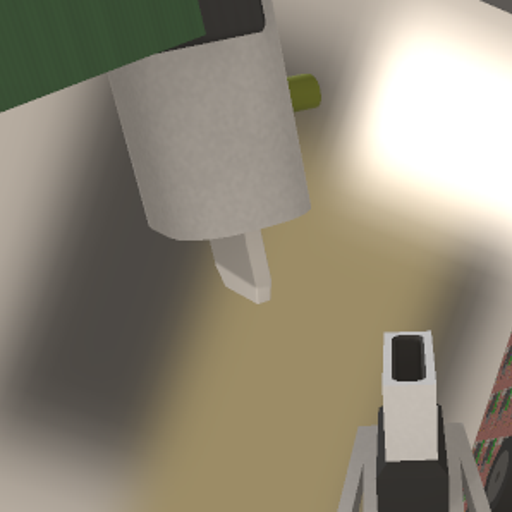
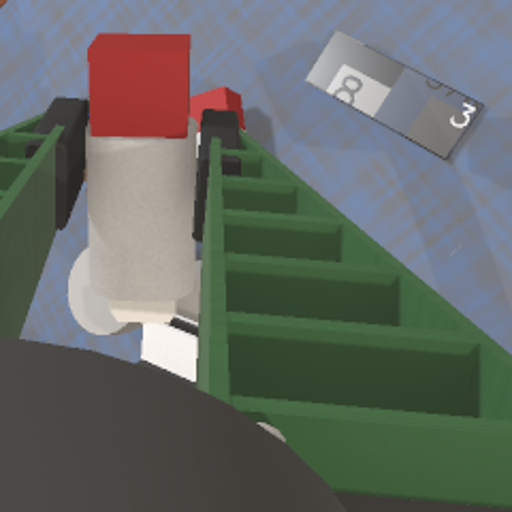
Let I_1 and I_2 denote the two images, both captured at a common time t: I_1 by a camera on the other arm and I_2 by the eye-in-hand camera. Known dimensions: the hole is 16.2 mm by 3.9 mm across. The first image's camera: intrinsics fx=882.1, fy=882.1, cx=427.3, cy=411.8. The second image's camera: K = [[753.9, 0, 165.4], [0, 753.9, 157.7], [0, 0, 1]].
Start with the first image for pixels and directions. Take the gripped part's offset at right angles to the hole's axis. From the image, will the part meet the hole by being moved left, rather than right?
No
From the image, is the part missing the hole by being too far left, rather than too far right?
Yes
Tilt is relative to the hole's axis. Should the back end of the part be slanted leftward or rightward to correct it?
It should be slanted rightward.
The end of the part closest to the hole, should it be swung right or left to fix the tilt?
It should be swung left.
